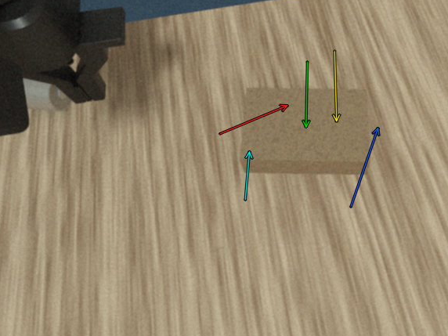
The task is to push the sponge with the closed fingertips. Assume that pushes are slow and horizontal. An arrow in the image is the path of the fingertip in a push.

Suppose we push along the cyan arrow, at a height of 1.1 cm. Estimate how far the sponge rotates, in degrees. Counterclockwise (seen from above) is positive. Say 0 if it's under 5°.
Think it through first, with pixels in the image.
The push goes from (245, 199) to (249, 151).
In the image, it goes mostly up.
The center of mass is at (305, 130).
The push's line passes left of the center of mass.
Pushing up, left of the center of mass, turns it clockwise.
Answer: -16
